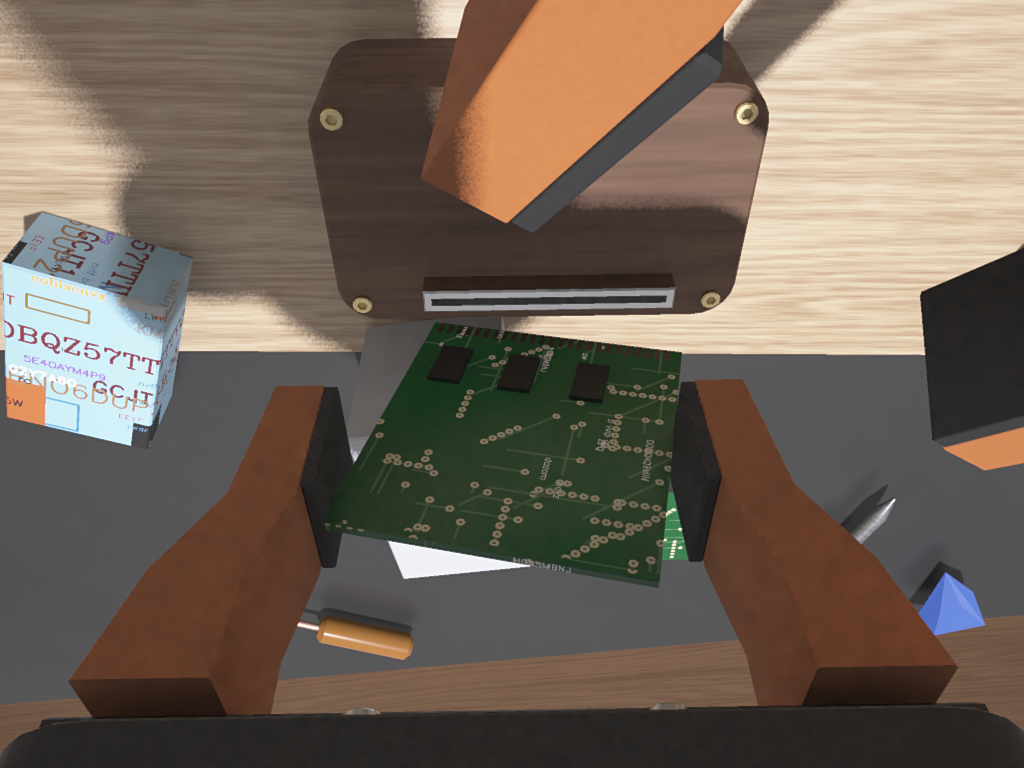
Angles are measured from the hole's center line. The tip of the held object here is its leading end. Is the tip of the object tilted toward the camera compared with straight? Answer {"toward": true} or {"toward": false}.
{"toward": false}
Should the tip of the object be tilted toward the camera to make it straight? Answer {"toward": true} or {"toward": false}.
{"toward": true}
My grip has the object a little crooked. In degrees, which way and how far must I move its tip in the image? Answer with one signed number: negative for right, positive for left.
13°
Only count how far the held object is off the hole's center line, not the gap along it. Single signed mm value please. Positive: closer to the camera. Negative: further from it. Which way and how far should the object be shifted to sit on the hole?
-0.9
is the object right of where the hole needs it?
yes
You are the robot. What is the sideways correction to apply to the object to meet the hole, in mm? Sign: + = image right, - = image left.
-0.7 mm
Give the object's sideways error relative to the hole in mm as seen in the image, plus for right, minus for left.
+0.7 mm
